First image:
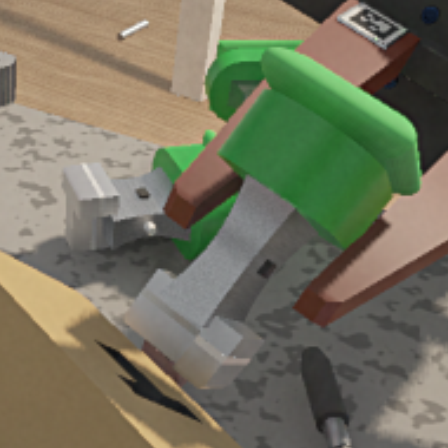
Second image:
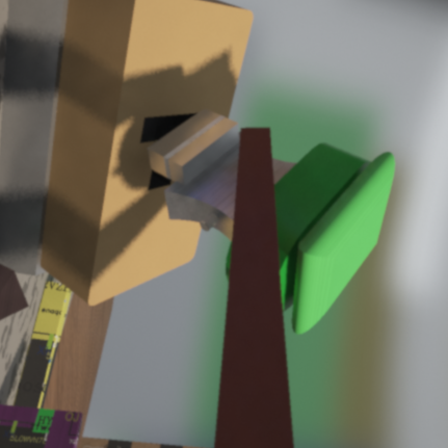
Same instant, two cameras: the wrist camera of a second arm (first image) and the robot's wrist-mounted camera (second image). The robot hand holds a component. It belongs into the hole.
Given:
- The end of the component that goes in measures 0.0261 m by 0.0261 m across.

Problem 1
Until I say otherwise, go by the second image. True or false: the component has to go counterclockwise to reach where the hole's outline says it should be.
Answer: False.
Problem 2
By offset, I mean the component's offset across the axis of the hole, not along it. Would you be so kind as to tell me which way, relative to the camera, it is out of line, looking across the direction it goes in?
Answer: Toward the camera
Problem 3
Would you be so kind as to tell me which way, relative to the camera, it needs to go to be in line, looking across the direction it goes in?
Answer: Away from the camera
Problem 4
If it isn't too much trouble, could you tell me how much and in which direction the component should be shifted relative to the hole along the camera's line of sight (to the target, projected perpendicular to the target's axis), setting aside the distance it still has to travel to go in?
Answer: 3.0 mm away from the camera
